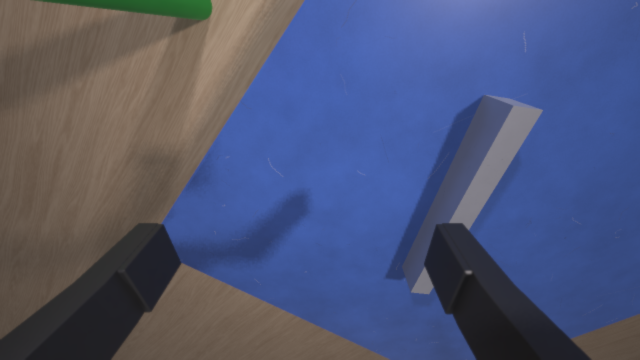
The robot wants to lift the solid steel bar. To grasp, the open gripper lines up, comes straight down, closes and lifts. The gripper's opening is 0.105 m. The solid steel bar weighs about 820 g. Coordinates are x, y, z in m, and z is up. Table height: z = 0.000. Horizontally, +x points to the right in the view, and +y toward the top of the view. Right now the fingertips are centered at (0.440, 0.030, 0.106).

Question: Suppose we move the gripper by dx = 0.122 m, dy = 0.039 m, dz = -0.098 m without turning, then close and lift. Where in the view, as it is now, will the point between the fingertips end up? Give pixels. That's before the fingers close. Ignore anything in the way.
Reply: (492, 95)

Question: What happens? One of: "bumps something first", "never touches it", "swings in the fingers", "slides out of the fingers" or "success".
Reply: swings in the fingers
